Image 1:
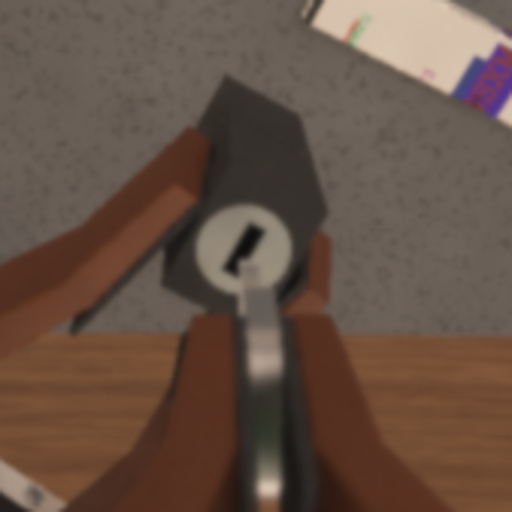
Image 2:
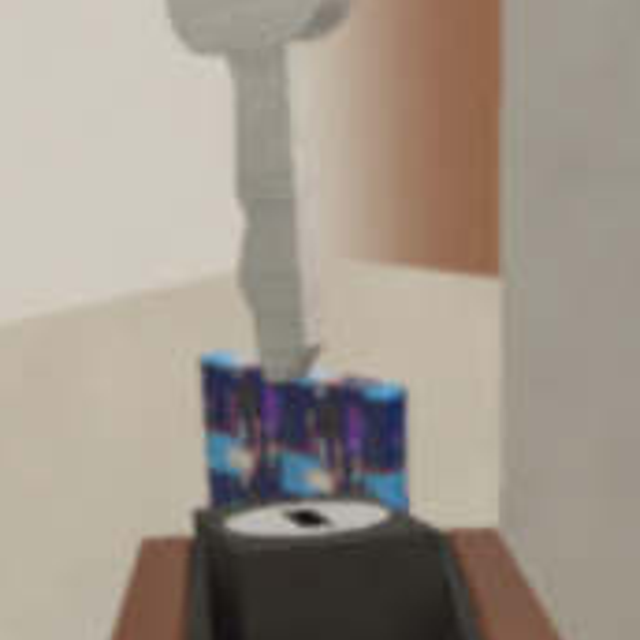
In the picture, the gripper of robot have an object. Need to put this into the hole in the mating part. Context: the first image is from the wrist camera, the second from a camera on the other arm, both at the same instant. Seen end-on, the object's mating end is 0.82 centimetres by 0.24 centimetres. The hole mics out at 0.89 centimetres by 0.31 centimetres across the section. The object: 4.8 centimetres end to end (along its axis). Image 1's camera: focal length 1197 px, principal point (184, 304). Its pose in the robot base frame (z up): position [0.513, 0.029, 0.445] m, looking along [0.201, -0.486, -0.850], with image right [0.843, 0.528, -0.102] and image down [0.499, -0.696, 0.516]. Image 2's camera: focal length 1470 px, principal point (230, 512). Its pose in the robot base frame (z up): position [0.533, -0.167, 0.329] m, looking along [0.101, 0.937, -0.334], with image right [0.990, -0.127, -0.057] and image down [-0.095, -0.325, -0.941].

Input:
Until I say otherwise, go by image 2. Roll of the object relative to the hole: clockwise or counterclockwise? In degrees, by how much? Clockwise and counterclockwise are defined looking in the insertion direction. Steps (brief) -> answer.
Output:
Across its tip, its midline runs from (275, 381) to (295, 378)
Matched to the hole, that would run from (271, 380) to (299, 378)
So it's rolled about 29° counterclockwise
Answer: Counterclockwise, 29 degrees
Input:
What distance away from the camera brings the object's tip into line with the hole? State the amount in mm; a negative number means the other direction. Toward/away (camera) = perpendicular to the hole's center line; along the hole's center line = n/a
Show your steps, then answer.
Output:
Image 2: tip at (285, 379), hole at (307, 518)
Image 1: tip at (247, 268), hole at (243, 250)
Let g be the gap along the axis, d the offset away from image 2's camera, and s the offset to the right in image 2
s ≈ -1.0 mm
In image 2 it looks 12.0 mm out along the axis: 0.98 g + 0.18 d = 12.0
In image 1 it looks 0.3 mm across the axis (right is positive): 0.73 d + 0.68 s = 0.3
Solving: g = 12.0 mm, d = 1.3 mm
Answer: -1.3
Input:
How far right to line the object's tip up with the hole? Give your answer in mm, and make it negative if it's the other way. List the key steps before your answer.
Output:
Tip at (285, 379), hole at (307, 518)
Gap along the axis ≈ 12.0 mm
Pushed straight in, it lands at (295, 516)
Its miss has a component of 12.0 px left
Scale that way ≈ 11.5 px/mm
Offset = 12.0 / 11.5 = 1.0 mm
Answer: 1.0
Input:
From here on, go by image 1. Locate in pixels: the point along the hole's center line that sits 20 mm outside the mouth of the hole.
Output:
(248, 302)
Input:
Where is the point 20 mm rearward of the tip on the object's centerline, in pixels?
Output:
(253, 327)
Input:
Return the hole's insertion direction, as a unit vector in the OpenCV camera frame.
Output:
[0.01, -0.39, 0.92]
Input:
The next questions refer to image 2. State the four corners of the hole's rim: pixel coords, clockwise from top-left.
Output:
(278, 512), (311, 508), (337, 525), (302, 529)
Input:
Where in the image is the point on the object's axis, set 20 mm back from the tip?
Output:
(269, 140)
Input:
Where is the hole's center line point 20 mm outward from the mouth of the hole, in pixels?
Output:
(291, 284)
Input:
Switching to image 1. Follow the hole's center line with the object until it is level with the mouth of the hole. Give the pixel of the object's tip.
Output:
(244, 239)
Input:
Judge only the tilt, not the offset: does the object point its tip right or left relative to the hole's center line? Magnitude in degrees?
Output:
0 degrees
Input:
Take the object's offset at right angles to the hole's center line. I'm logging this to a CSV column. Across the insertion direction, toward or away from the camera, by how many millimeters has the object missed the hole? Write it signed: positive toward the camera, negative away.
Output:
1.7
